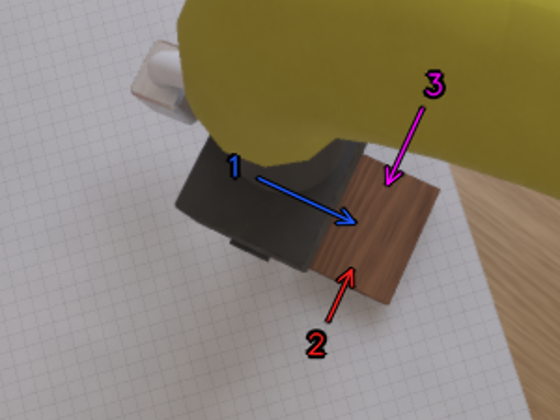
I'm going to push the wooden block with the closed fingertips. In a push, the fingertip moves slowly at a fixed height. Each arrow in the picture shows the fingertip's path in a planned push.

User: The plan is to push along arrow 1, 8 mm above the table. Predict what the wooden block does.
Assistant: It slides along with almost no turn.
